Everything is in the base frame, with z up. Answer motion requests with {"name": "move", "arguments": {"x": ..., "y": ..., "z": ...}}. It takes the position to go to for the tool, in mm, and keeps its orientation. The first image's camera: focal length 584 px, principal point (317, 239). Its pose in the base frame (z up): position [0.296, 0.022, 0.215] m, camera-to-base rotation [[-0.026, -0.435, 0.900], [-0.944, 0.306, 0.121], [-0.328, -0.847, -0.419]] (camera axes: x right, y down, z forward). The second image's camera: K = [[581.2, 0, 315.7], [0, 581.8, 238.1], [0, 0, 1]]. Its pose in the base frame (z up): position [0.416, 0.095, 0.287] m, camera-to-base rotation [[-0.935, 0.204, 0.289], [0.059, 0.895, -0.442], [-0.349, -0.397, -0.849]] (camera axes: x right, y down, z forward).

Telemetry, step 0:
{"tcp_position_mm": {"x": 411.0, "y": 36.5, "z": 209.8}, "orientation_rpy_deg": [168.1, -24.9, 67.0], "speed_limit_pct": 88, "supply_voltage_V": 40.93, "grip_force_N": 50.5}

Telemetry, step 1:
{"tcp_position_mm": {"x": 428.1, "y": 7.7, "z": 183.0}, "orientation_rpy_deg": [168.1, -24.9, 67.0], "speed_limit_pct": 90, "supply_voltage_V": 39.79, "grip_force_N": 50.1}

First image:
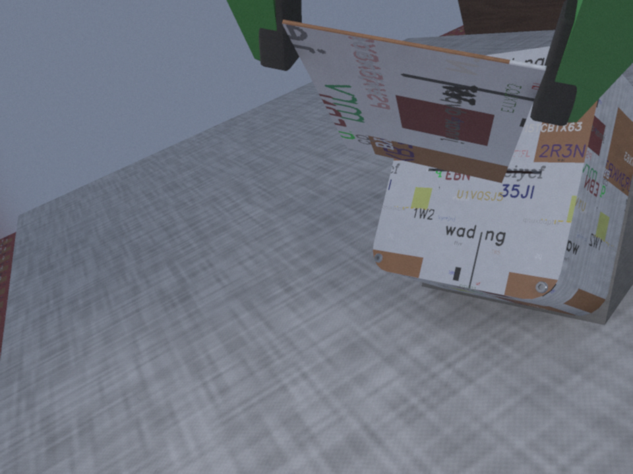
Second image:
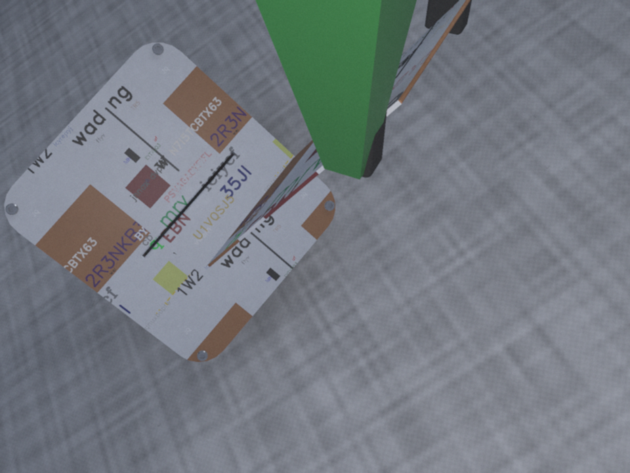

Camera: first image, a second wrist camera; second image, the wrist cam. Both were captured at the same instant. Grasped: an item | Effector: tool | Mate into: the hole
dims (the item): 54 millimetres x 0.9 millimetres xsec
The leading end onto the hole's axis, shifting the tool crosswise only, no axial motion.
{"name": "move", "arguments": {"x": 444.1, "y": 9.3, "z": 192.9}}
